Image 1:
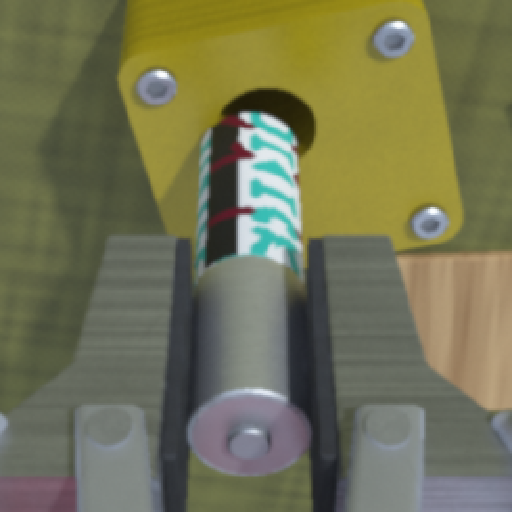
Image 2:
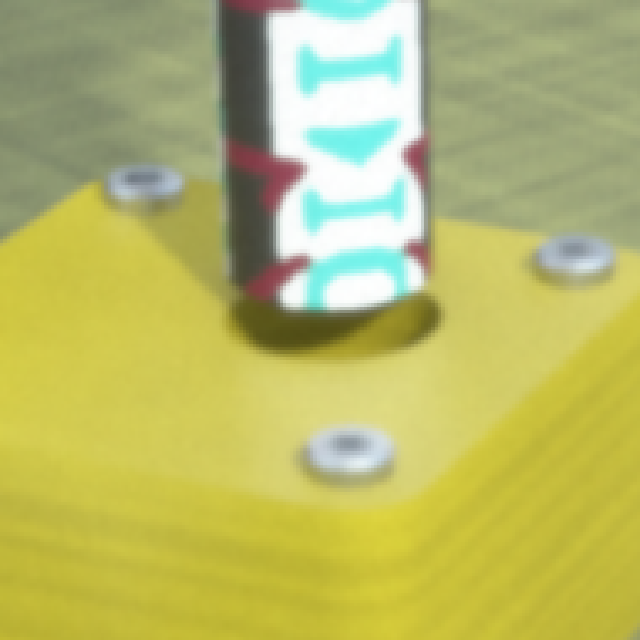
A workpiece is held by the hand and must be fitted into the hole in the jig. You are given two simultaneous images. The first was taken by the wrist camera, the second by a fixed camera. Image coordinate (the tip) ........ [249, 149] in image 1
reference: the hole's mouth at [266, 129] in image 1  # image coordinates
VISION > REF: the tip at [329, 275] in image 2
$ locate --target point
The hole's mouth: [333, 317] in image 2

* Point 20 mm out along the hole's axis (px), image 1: [273, 219]
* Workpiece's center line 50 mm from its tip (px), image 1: [249, 436]
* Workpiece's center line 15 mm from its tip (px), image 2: [322, 62]
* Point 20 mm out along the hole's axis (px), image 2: [324, 35]
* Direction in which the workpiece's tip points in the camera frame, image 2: [0.03, 0.88, 0.47]
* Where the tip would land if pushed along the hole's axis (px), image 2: [330, 297]
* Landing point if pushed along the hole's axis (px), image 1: [248, 143]
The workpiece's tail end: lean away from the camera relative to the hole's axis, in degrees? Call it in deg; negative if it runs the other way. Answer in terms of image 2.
3
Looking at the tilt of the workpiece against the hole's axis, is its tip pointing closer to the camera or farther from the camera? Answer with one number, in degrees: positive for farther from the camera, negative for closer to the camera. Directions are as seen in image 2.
-3
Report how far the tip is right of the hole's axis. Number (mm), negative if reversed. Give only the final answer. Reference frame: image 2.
0
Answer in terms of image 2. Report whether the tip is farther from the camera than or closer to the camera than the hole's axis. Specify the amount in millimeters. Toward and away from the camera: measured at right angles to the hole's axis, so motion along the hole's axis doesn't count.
Farther, 4 mm
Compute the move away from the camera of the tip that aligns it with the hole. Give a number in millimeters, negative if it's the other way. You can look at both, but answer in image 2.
-4
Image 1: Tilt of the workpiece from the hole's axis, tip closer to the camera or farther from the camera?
Closer
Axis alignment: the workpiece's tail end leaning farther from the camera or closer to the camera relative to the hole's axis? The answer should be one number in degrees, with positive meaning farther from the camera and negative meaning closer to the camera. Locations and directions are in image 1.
2
